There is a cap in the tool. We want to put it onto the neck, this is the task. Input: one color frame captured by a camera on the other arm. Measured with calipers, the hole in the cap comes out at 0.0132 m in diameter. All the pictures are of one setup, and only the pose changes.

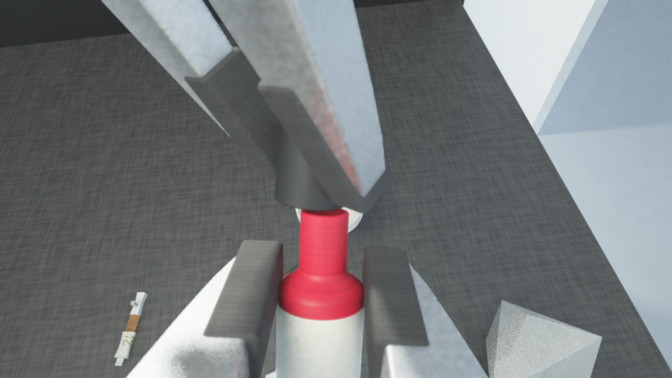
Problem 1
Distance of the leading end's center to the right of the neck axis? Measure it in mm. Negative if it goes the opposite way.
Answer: -3.5
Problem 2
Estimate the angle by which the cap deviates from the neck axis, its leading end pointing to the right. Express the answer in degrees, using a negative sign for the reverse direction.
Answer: -4
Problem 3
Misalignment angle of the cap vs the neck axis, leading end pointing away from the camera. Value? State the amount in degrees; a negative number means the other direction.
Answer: 4
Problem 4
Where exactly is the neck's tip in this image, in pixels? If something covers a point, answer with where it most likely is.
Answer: (324, 211)
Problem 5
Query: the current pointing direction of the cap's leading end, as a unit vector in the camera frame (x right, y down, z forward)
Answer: [-0.11, 0.97, 0.23]

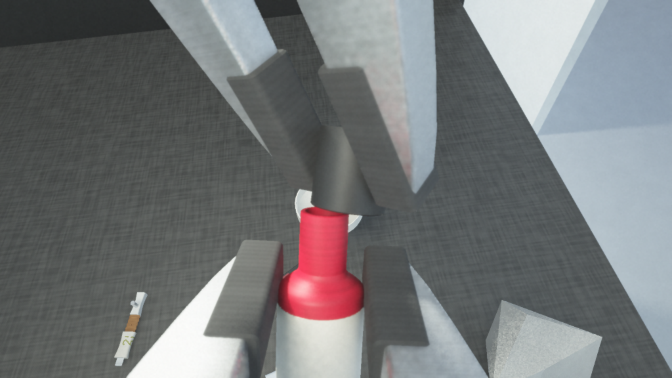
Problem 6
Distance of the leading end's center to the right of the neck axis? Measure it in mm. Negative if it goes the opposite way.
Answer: 5.3
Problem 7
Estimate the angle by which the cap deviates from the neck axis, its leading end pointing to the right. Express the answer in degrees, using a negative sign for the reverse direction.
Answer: -5
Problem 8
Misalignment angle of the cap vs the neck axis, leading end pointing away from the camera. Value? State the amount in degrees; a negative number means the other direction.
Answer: -3
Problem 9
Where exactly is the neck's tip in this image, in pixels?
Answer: (324, 211)
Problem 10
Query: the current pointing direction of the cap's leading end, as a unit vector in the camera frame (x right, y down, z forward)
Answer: [-0.13, 0.99, 0.11]

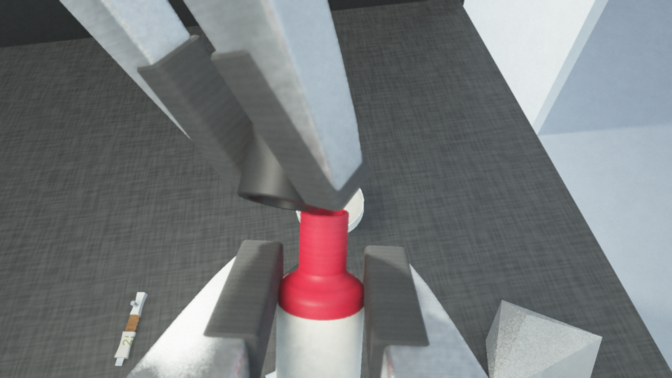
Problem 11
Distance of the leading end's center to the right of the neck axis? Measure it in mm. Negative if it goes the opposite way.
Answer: -10.5
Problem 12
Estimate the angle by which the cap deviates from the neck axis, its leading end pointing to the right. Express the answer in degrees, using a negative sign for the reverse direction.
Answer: -9
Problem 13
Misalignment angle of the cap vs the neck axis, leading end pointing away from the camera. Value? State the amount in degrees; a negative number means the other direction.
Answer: -19
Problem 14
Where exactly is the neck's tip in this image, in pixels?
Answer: (324, 211)
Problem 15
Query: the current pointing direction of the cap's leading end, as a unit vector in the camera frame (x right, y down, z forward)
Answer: [-0.18, 0.97, -0.19]
